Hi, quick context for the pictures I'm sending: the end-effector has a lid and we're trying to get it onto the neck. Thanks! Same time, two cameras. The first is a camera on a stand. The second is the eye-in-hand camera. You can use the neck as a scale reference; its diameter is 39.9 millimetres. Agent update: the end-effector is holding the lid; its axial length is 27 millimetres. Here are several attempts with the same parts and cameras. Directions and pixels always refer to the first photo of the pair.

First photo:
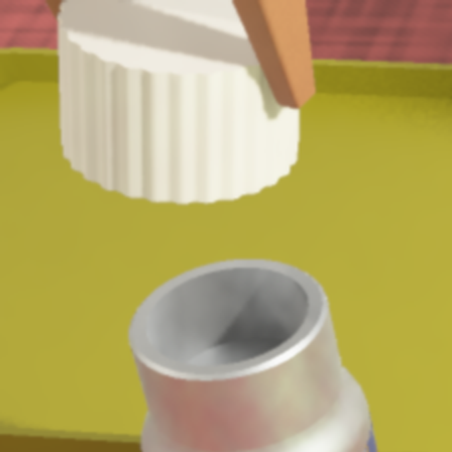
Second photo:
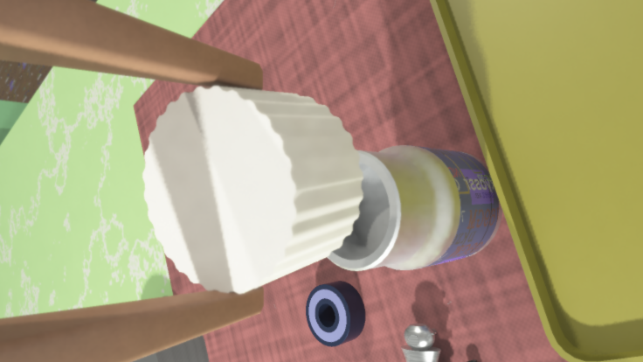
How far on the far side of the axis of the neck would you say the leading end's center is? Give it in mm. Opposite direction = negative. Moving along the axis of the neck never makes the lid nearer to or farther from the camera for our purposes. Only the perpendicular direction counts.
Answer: 12.1
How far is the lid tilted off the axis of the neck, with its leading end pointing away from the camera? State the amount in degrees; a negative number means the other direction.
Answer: -2
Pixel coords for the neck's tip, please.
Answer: (227, 315)

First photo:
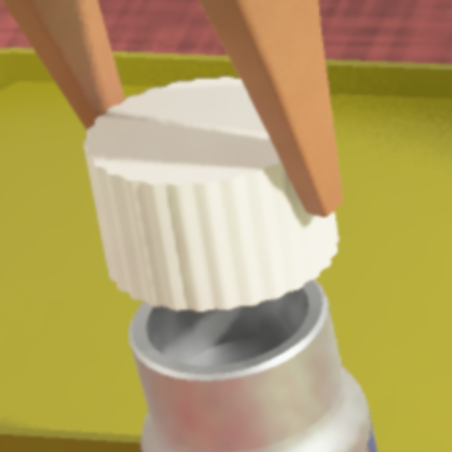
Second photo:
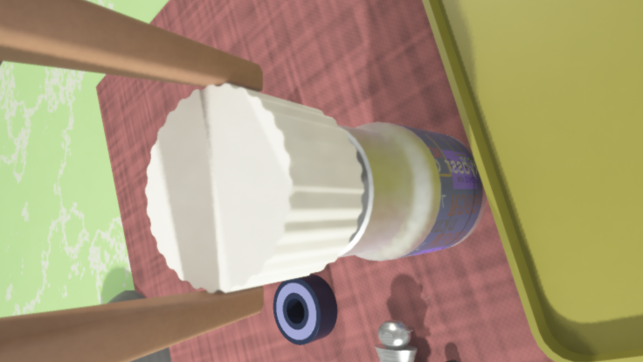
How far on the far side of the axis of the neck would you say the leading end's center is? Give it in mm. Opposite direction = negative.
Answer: 2.2
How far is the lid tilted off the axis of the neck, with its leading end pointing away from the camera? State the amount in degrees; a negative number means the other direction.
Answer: -5
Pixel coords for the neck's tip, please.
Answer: (227, 315)

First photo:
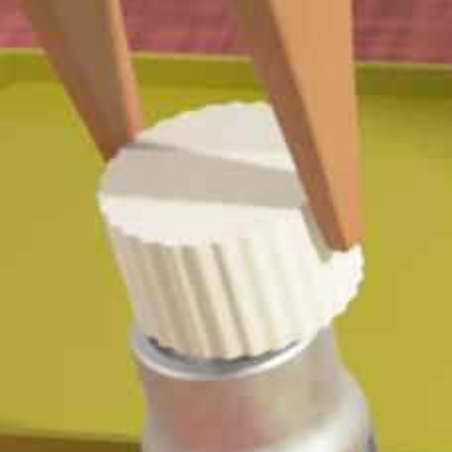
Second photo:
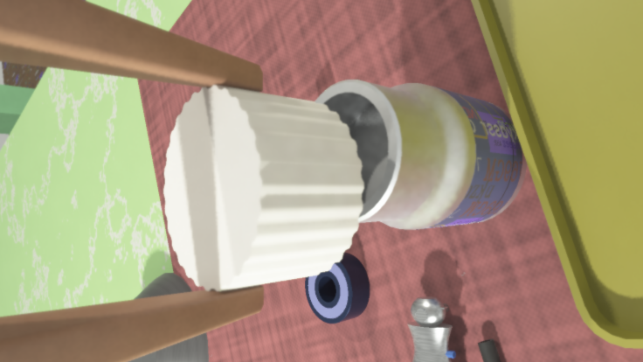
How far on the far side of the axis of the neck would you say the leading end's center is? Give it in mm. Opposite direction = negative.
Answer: -8.9
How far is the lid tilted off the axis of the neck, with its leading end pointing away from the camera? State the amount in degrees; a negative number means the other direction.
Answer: 2
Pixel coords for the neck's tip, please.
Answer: (227, 315)

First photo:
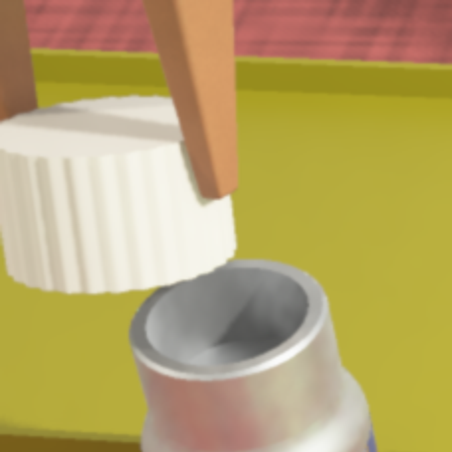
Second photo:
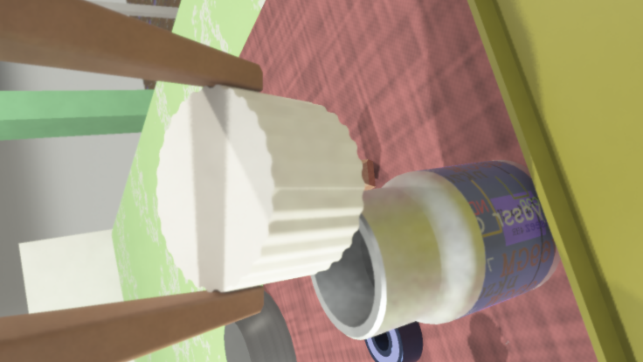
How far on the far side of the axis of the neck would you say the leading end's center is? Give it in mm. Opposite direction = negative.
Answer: 15.3
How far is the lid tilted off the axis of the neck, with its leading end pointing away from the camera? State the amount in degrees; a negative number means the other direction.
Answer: -16
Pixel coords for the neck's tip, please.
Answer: (227, 315)

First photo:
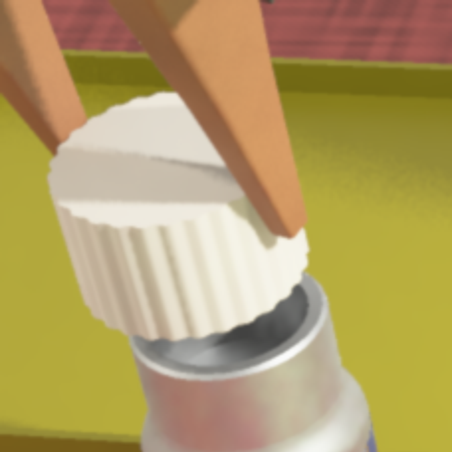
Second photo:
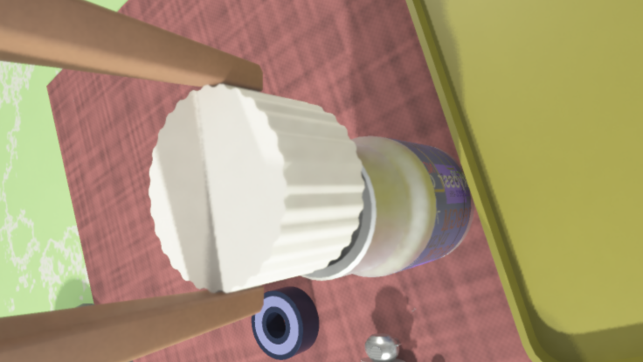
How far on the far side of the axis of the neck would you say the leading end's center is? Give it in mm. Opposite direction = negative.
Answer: 4.8
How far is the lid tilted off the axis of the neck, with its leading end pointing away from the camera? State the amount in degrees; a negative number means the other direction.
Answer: 1
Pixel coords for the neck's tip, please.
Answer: (227, 315)
